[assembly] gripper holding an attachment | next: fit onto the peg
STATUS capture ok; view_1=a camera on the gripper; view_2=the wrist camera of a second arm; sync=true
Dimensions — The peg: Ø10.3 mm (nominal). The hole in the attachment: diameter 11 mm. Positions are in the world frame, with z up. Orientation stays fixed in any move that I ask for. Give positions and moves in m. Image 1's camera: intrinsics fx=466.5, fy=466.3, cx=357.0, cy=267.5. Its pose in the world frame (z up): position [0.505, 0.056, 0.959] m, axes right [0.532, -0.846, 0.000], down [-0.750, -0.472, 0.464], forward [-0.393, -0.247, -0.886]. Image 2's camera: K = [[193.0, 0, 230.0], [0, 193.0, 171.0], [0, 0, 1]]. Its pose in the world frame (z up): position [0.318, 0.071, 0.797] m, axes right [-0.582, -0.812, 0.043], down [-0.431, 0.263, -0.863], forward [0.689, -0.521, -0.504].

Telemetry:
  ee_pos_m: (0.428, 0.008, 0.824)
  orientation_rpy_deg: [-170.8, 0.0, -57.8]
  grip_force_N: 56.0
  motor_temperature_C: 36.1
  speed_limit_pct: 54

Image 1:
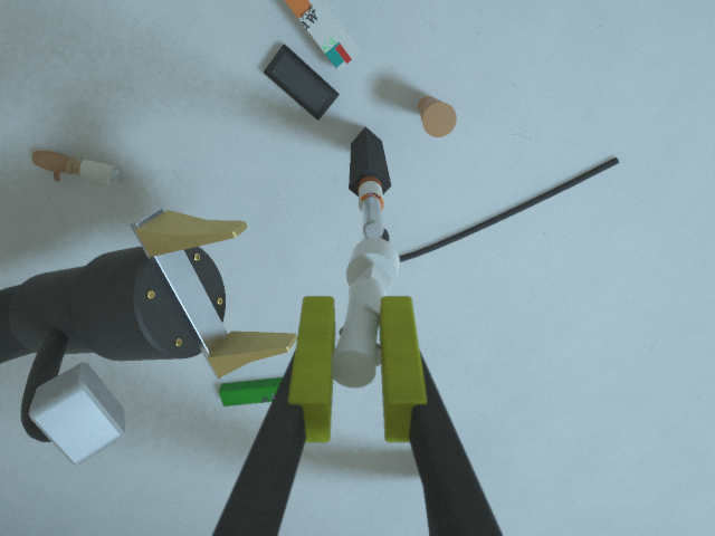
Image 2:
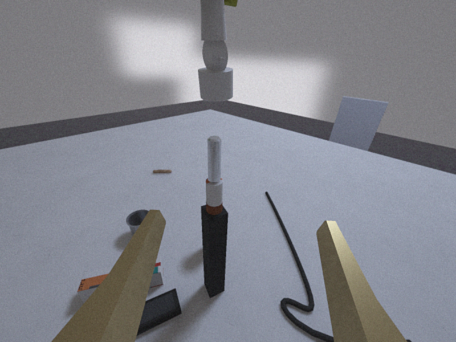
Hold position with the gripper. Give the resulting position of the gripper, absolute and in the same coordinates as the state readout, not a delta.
(0.428, 0.008, 0.824)
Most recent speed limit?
54%
